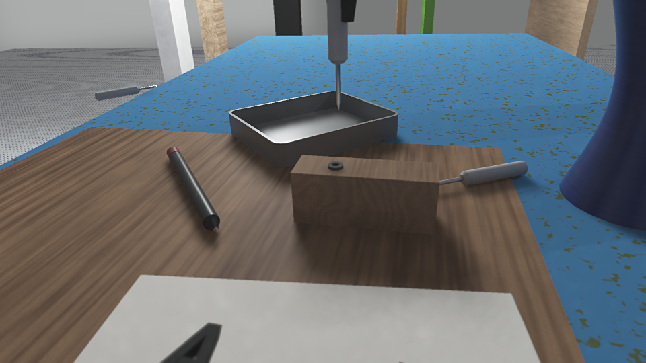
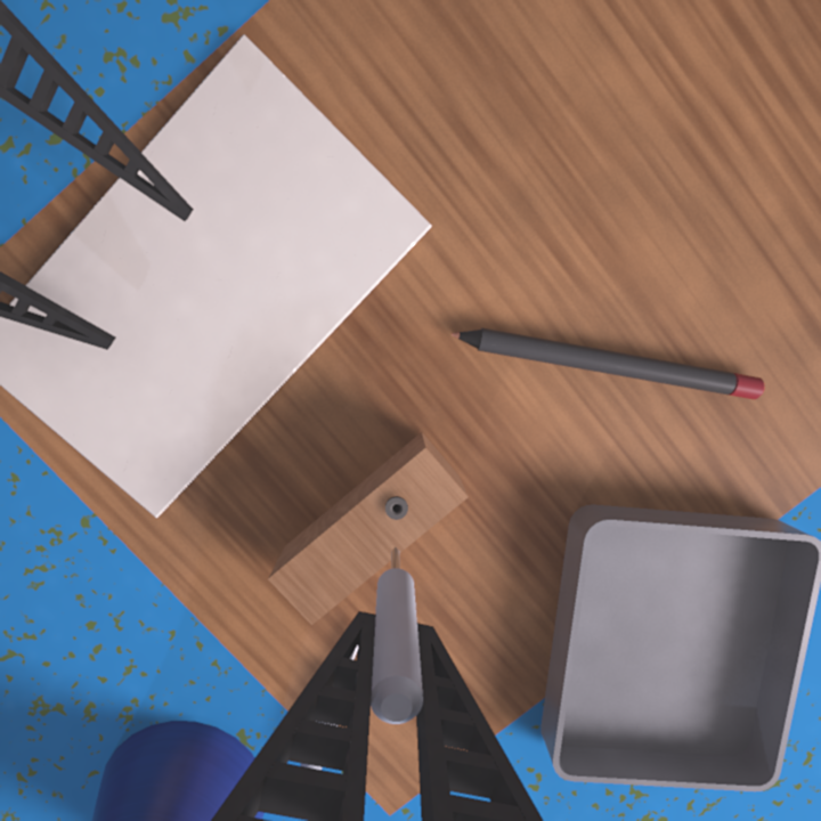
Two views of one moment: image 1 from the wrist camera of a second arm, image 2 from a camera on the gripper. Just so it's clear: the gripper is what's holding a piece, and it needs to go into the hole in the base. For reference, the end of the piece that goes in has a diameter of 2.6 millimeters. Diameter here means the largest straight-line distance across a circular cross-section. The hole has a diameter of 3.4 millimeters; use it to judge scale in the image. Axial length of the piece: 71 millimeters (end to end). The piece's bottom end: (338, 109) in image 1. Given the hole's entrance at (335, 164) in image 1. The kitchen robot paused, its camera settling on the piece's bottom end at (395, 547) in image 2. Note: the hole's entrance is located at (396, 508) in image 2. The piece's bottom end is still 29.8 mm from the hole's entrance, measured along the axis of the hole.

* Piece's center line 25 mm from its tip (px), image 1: (338, 58)
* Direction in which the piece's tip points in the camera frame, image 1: [0.03, 0.89, 0.45]
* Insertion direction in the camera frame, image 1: [0.03, 0.89, 0.45]
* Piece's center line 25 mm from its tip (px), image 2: (395, 585)
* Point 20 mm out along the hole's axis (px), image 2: (396, 528)
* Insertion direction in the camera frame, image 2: [-0.03, -0.14, 0.99]
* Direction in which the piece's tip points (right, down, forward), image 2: [-0.03, -0.14, 0.99]
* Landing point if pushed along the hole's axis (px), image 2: (395, 514)
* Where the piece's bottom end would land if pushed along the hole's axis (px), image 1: (339, 163)
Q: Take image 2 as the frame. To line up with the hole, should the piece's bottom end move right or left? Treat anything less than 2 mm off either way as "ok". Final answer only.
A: ok
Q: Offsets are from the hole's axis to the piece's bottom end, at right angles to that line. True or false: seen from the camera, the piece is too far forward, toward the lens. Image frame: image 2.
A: False
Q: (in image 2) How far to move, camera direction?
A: 2.2 mm toward the camera.
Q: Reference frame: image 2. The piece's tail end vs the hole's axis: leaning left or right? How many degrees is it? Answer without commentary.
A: 0°
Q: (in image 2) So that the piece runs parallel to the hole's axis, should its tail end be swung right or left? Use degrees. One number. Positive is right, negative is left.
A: 0
